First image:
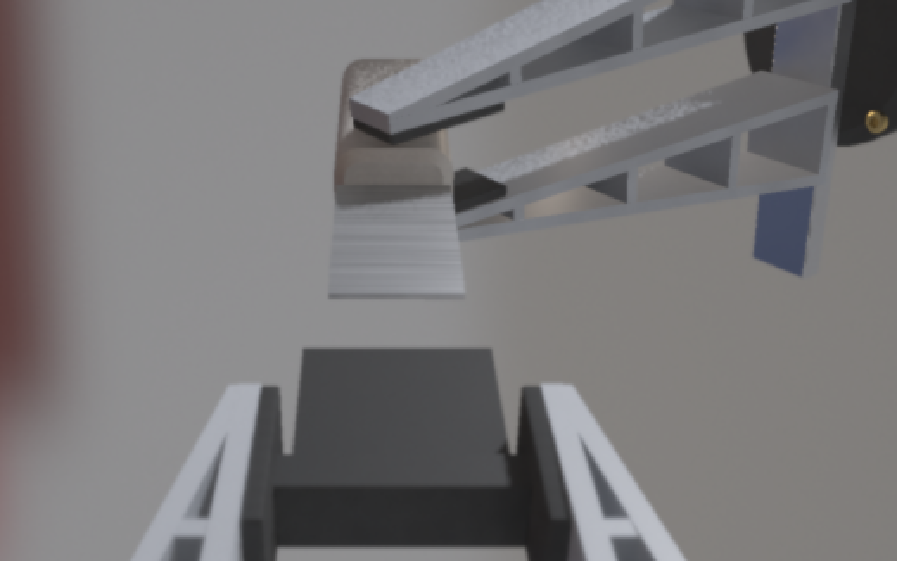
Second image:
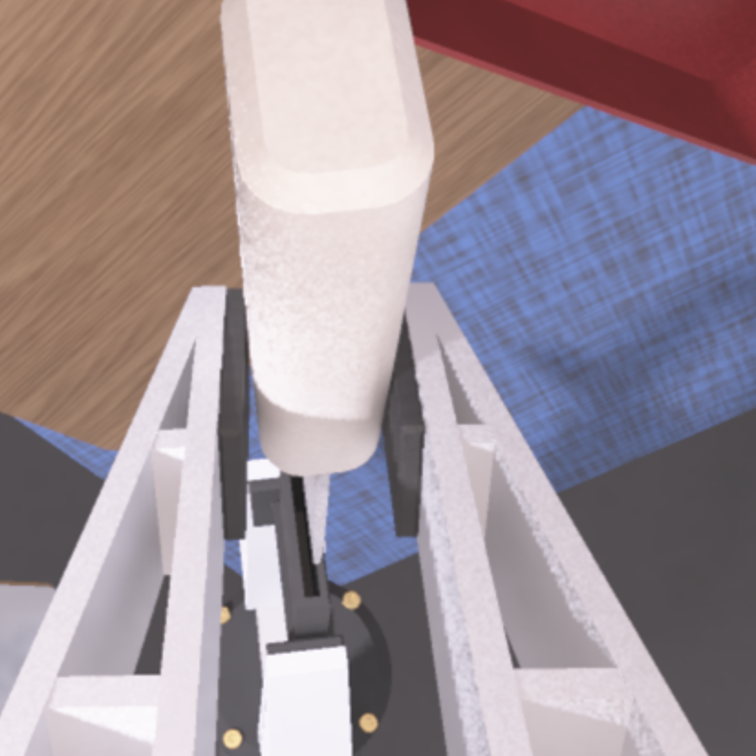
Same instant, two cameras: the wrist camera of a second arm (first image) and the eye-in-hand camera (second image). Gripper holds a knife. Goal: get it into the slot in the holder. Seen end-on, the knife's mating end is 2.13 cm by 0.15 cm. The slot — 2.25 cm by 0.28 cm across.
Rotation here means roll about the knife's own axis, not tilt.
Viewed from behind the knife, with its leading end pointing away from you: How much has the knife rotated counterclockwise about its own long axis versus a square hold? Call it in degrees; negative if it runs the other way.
6
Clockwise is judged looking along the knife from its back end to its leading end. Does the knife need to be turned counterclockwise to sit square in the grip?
No
